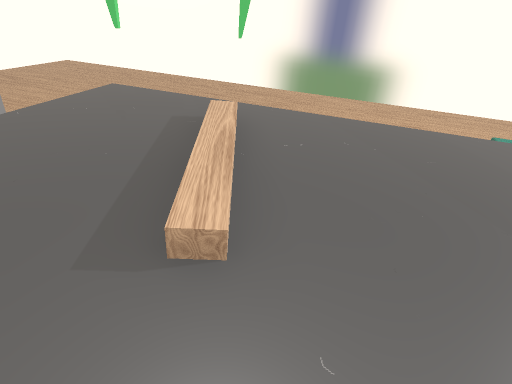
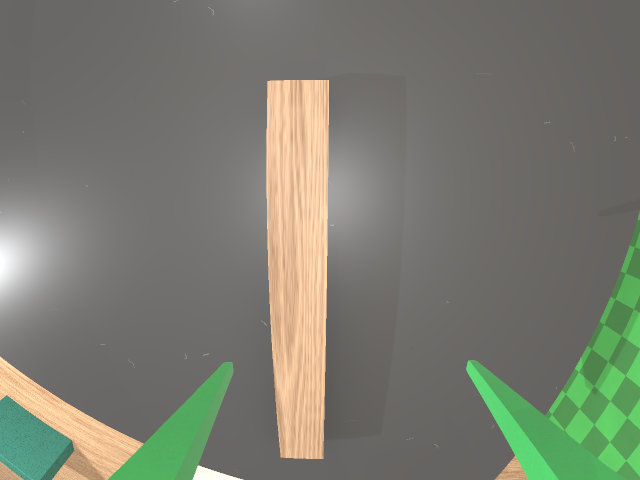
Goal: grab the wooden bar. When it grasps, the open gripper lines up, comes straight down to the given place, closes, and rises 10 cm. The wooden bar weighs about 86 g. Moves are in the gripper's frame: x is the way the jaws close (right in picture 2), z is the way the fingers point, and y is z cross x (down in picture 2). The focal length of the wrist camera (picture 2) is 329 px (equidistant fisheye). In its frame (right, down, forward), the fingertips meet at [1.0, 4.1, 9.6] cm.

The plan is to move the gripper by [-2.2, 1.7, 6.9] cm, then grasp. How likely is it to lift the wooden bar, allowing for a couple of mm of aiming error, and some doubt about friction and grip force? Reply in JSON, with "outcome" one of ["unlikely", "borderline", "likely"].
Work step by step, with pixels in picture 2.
Open fingertips: [229, 319] and [372, 322]
Their height above the table: 2.7 cm
Way in: clear.
Between the pads: nothing. They close 0.7 cm short of it.
Answer: {"outcome": "unlikely"}

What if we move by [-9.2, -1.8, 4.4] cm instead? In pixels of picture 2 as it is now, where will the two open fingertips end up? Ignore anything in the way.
[84, 264] and [220, 271]

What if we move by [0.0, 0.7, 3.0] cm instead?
[252, 339] and [437, 339]

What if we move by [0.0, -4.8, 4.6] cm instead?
[254, 199] and [438, 202]
